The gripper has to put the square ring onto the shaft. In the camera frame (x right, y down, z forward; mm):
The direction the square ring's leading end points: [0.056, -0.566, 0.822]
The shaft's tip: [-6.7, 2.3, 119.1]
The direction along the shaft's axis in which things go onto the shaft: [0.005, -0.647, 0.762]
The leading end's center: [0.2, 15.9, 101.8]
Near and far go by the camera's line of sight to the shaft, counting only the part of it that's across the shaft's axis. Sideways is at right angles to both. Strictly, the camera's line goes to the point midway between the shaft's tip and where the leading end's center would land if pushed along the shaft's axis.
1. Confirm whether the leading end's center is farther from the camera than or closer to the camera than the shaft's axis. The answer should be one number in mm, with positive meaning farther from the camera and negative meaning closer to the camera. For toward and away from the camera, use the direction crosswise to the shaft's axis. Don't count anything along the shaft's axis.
-1

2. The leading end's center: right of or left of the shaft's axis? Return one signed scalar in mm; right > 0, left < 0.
7

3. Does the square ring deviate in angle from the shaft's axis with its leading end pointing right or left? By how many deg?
3 degrees right
